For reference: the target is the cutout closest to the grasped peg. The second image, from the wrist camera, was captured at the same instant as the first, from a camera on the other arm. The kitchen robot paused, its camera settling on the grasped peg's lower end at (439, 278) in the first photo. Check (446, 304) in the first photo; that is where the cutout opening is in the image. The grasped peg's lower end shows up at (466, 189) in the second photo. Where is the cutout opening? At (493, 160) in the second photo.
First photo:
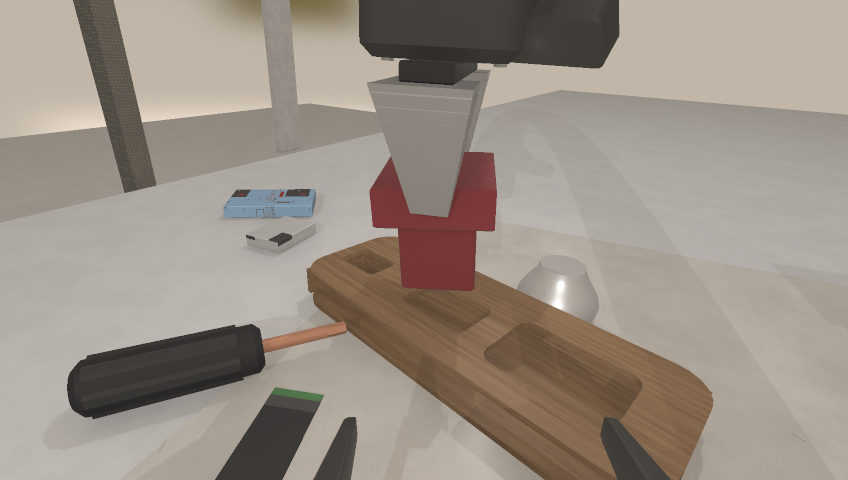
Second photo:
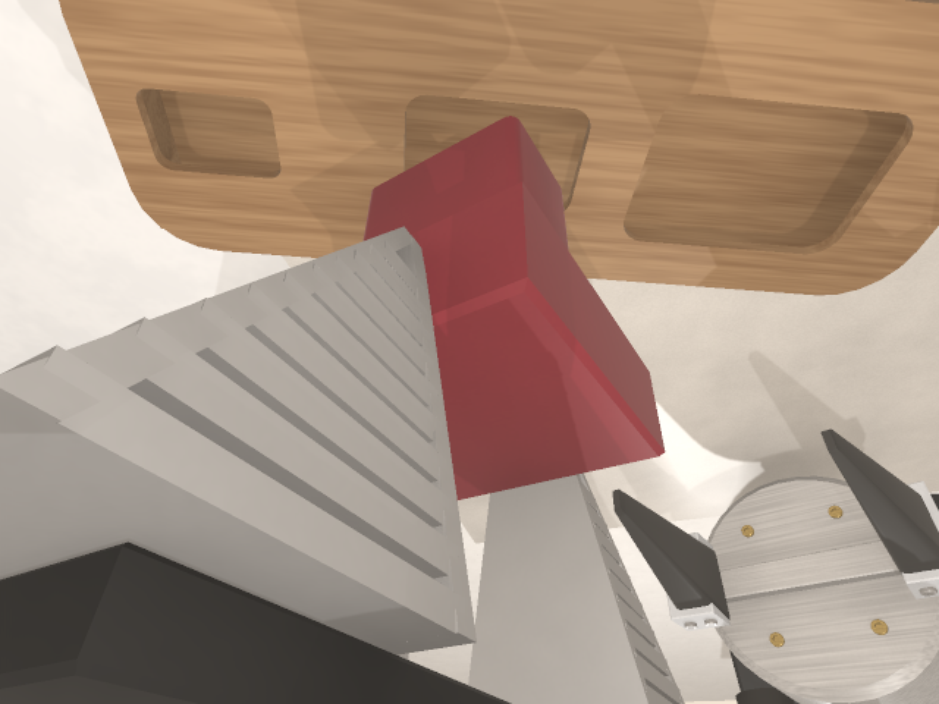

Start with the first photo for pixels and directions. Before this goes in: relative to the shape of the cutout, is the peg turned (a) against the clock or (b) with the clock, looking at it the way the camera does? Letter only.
a
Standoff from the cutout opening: 13.1 mm
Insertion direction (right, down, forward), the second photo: [0.01, -0.75, 0.66]
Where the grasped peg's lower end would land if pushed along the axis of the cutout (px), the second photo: (466, 157)
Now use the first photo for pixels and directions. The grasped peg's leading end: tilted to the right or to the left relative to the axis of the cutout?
Right
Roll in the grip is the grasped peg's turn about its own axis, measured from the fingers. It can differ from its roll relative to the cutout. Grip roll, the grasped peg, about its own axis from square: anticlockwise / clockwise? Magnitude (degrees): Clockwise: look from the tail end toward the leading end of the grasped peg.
Anticlockwise, 3 deg
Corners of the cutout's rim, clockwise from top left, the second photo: (405, 92), (595, 110), (566, 217), (403, 204)
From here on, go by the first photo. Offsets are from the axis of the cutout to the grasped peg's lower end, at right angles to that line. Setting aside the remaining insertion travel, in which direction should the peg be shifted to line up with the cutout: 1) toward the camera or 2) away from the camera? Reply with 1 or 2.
1
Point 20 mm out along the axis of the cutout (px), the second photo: (495, 211)
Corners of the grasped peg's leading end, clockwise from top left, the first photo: (409, 265), (472, 268), (471, 291), (403, 288)
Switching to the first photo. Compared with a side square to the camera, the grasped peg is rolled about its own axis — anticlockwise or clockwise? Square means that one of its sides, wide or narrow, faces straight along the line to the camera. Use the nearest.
Clockwise
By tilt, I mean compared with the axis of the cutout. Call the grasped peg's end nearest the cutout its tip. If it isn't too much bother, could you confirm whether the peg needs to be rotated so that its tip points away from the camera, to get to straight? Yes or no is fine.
No
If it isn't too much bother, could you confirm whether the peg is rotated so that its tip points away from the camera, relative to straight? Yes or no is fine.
Yes
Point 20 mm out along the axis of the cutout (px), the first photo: (449, 270)
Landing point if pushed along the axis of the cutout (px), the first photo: (437, 299)
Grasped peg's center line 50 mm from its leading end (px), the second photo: (460, 386)
